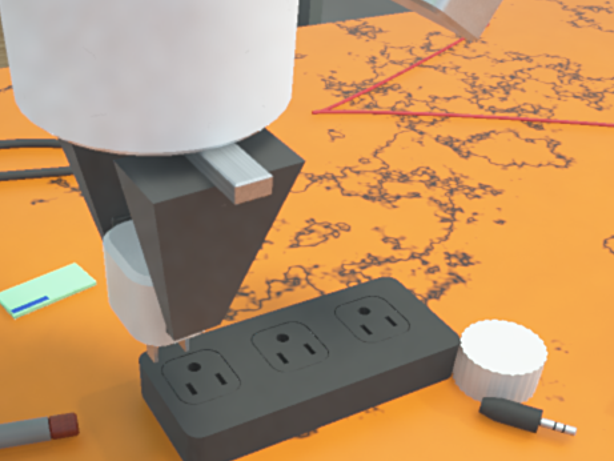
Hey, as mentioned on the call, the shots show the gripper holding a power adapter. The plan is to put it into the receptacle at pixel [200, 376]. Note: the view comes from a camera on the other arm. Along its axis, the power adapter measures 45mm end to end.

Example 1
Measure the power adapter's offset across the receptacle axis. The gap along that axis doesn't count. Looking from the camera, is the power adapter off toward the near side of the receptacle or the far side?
Near side

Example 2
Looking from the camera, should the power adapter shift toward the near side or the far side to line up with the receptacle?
Far side

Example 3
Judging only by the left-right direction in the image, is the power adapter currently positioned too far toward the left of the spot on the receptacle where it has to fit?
Yes

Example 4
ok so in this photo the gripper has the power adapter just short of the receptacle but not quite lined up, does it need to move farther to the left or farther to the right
farther to the right

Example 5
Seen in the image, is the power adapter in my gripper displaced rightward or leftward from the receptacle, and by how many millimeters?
Leftward, 14 mm
